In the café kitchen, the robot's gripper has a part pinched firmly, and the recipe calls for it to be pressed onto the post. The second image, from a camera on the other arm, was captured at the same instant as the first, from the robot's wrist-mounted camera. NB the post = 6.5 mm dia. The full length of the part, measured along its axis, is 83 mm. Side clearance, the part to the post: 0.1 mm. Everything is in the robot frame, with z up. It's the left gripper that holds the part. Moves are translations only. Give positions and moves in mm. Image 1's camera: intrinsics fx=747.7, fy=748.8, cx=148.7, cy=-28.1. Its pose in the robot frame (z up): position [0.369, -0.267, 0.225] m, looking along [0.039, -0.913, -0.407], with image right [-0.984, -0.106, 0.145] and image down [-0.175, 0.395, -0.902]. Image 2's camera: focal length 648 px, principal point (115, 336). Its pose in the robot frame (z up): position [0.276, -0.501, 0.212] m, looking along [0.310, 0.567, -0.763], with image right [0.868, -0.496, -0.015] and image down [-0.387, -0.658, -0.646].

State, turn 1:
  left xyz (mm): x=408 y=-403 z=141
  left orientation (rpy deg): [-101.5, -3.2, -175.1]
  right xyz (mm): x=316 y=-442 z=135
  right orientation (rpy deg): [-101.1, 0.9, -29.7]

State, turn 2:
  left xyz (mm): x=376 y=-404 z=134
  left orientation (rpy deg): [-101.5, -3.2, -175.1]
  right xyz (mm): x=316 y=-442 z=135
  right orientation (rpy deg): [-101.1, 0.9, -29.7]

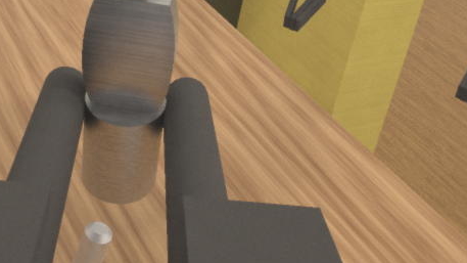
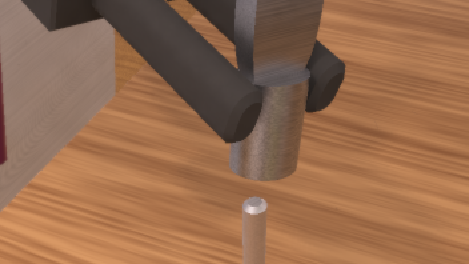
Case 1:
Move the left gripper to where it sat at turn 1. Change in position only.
x=32 y=1 z=7
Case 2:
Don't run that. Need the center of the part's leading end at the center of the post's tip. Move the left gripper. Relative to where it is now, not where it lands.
x=2 y=2 z=-14
